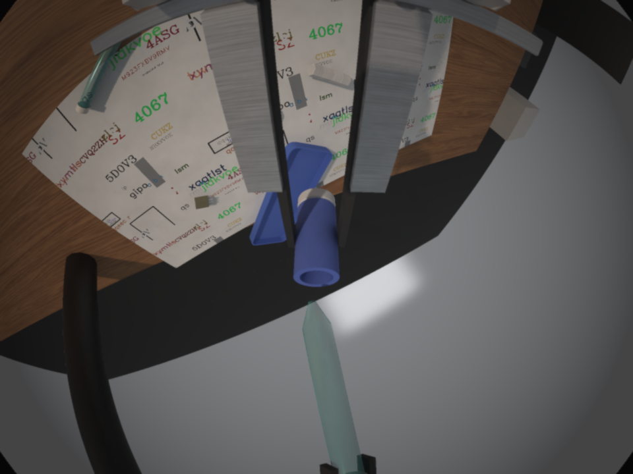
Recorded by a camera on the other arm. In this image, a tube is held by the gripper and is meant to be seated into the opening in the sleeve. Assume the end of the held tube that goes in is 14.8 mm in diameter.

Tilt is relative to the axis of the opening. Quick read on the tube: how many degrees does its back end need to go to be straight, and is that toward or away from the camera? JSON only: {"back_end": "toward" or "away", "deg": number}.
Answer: {"back_end": "toward", "deg": 4}
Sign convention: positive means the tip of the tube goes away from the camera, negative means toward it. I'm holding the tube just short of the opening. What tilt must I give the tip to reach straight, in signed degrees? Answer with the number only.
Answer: 4
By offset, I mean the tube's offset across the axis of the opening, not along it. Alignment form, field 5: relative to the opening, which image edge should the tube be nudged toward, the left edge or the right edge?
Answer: Right edge
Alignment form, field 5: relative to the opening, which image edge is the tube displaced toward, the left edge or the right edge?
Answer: Left edge
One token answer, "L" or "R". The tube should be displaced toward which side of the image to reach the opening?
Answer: R
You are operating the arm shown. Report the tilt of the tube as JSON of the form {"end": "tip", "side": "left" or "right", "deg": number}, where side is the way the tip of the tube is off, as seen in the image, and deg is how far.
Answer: {"end": "tip", "side": "left", "deg": 11}
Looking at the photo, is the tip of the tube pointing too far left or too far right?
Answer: It's pointing too far left.
